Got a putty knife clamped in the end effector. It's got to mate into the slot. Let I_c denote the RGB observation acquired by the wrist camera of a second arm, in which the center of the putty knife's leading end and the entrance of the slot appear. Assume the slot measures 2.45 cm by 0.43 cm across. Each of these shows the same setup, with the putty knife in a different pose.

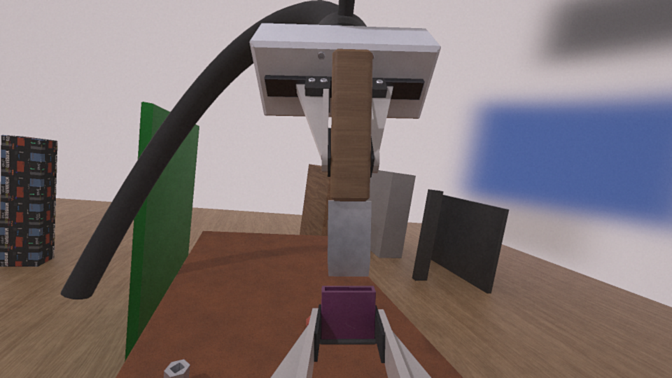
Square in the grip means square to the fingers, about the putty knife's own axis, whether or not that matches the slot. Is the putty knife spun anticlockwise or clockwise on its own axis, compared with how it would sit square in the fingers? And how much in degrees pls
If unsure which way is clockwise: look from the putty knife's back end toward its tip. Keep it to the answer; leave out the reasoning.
0°
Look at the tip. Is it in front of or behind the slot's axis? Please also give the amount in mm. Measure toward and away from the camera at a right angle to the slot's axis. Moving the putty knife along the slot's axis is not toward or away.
0.0 mm
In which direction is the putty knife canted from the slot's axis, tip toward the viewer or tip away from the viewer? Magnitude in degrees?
0°
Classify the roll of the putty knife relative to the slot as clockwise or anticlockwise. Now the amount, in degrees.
0°
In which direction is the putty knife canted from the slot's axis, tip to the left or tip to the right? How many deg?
0°
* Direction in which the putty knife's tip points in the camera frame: [-0.01, 1.00, 0.06]

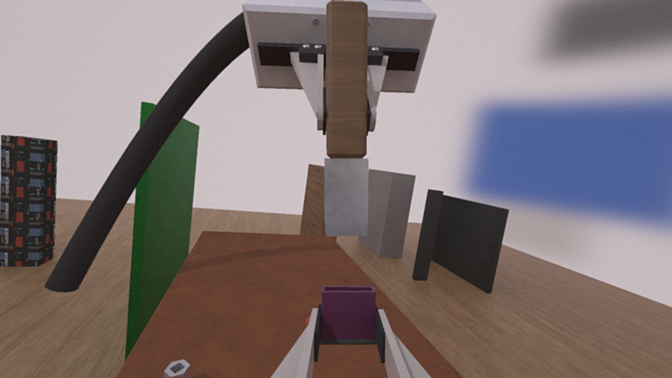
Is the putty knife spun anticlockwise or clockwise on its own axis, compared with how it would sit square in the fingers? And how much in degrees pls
0°
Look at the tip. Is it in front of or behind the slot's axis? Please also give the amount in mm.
In front, 1.7 mm
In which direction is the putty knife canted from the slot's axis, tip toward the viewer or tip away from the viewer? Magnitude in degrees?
0°
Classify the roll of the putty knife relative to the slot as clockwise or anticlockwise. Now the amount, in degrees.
Anticlockwise, 2°
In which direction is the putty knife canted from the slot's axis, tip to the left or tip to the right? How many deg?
Right, 1°
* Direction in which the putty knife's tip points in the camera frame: [0.00, 1.00, 0.06]

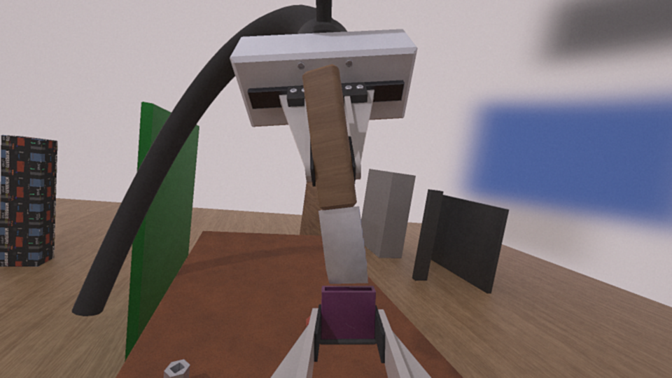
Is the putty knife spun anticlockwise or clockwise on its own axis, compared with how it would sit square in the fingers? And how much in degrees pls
Clockwise, 19°
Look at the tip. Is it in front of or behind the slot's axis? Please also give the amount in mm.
0.0 mm
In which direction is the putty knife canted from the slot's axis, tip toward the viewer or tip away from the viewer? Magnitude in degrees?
Toward, 4°
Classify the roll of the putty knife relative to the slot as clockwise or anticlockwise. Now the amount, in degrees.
Clockwise, 19°
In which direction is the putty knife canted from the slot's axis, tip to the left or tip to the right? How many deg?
Right, 9°
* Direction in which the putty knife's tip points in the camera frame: [0.13, 0.99, -0.03]
